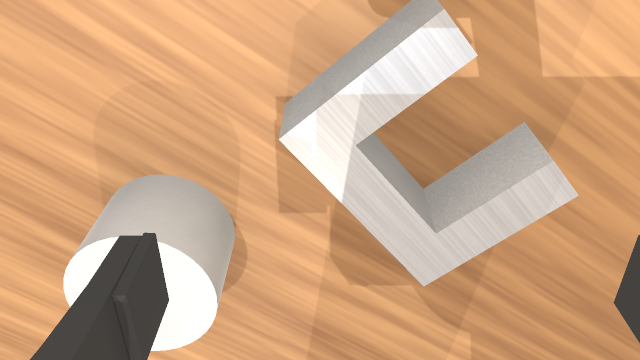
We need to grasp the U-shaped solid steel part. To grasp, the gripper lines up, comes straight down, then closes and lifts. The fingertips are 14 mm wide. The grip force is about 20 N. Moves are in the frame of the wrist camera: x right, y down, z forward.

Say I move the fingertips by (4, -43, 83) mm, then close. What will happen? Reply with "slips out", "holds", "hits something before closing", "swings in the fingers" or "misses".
holds

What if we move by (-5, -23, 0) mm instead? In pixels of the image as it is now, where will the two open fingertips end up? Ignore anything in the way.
(132, 121) and (592, 121)
